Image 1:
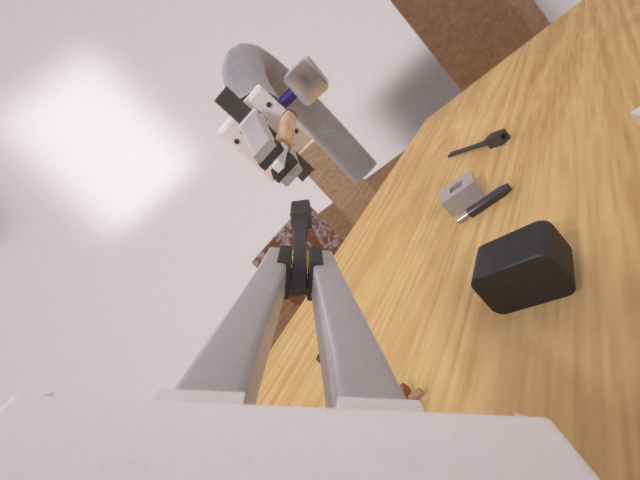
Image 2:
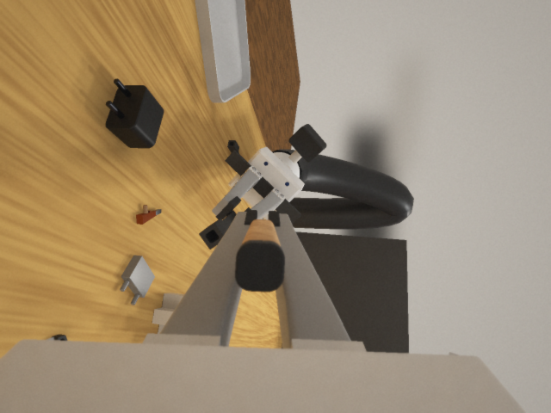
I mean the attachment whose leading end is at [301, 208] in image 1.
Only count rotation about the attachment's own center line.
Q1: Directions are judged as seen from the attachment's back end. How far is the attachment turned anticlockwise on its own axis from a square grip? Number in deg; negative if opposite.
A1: 12
